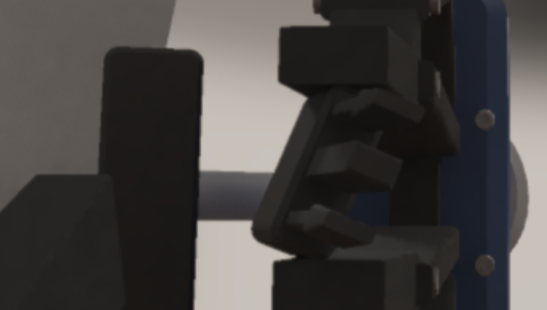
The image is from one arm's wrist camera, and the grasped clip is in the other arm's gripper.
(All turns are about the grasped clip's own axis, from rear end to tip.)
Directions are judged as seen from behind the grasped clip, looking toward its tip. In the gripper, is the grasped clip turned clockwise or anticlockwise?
anticlockwise
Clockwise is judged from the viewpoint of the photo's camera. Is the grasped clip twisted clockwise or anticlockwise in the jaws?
clockwise
